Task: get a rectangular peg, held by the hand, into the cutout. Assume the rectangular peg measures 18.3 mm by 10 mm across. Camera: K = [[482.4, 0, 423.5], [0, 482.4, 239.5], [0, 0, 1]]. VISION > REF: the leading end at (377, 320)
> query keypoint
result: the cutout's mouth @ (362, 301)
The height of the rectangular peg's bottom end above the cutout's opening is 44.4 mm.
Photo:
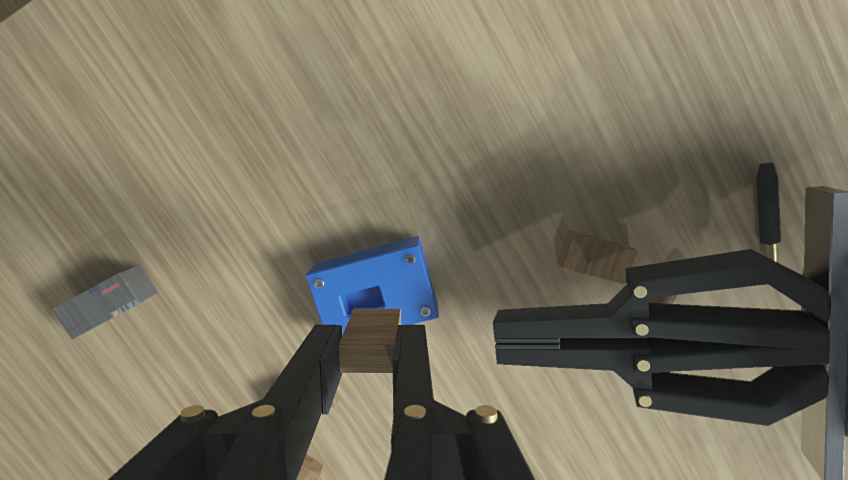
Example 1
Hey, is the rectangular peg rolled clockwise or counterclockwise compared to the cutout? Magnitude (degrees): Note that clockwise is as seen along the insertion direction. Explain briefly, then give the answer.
Across its leading end, its midline runs from (353, 320) to (401, 320)
Matched to the cutout, that would run from (354, 326) to (400, 314)
So it's rolled about 15° clockwise
Answer: Clockwise, 15°
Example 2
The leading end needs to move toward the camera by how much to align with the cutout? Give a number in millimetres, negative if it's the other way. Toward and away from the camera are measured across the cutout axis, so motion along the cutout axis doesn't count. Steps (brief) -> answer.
Leading end at (377, 320), cutout at (362, 301)
Gap along the axis ≈ 44.4 mm
Pushed straight in, it lands at (386, 286)
Its miss has a component of 21.7 px toward the camera
Scale that way ≈ 2.01 px/mm
Offset = 21.7 / 2.01 = 10.8 mm
Answer: -10.8
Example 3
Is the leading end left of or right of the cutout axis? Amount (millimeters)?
Right, 8.7 mm
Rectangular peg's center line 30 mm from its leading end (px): (368, 354)
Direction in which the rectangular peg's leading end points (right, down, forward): [0.00, -0.20, 0.98]
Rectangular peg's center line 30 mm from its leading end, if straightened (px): (368, 354)
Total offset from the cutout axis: 13.9 mm
